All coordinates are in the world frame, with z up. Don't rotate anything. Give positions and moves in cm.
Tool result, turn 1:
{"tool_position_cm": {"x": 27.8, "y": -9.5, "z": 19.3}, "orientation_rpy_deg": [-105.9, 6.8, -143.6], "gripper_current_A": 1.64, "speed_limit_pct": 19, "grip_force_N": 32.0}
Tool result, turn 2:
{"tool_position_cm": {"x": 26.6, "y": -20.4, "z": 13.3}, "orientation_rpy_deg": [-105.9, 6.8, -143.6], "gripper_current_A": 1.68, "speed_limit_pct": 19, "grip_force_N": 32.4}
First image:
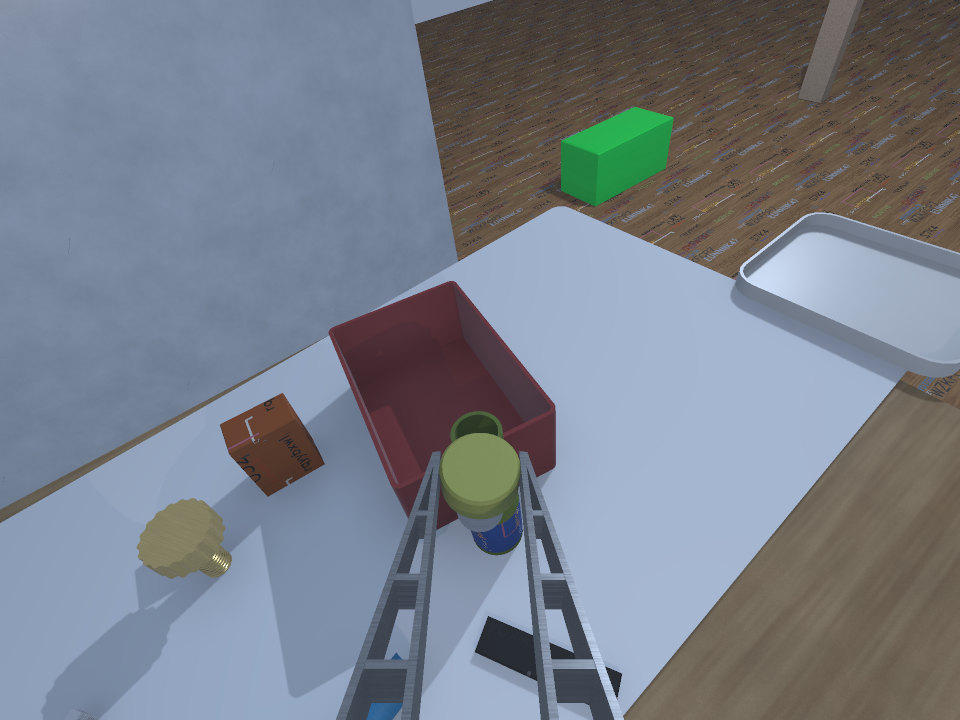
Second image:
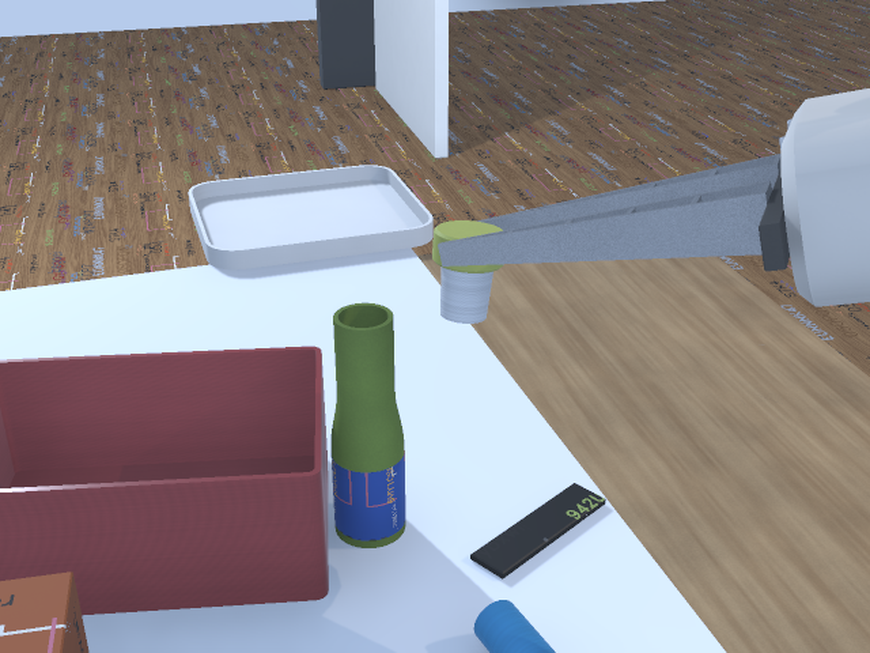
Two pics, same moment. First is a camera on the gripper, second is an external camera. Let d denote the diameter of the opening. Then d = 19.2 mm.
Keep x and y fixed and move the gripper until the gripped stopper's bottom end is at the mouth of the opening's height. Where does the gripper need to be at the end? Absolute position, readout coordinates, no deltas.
{"x": 26.6, "y": -20.4, "z": 12.6}
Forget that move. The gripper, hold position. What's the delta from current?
{"x": 0.0, "y": 0.0, "z": 0.0}
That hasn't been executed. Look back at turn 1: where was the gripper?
{"x": 27.8, "y": -9.5, "z": 19.3}
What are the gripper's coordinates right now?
{"x": 26.6, "y": -20.4, "z": 13.3}
